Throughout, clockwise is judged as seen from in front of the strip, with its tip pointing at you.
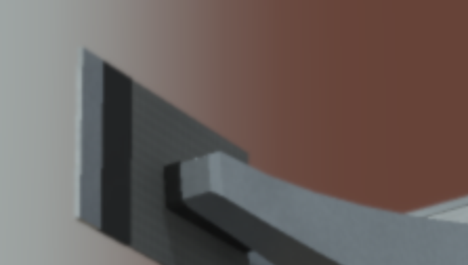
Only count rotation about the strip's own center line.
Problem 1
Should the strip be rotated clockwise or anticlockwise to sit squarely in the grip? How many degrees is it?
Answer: Anticlockwise, 4.7°
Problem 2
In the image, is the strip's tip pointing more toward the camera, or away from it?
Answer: Toward
